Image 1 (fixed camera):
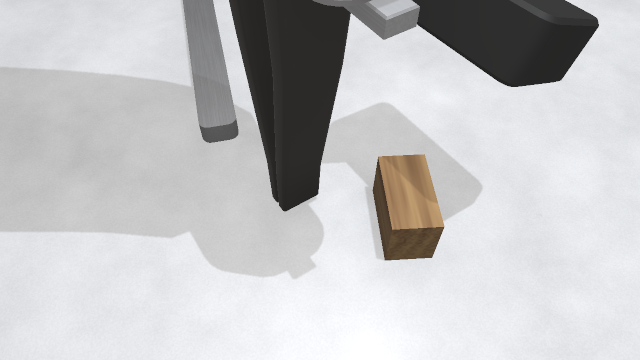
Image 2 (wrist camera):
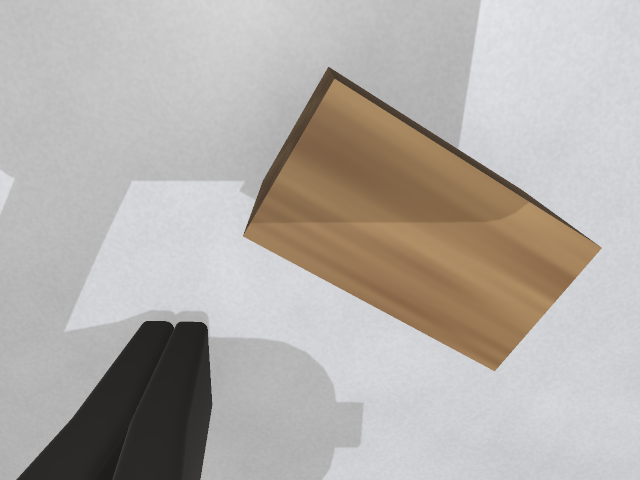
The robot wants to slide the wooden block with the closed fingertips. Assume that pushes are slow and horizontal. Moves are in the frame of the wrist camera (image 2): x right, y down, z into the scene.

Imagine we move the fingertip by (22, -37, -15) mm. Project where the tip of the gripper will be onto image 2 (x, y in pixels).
(289, 157)

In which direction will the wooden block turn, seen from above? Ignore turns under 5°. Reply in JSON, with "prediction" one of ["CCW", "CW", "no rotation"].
{"prediction": "CW"}
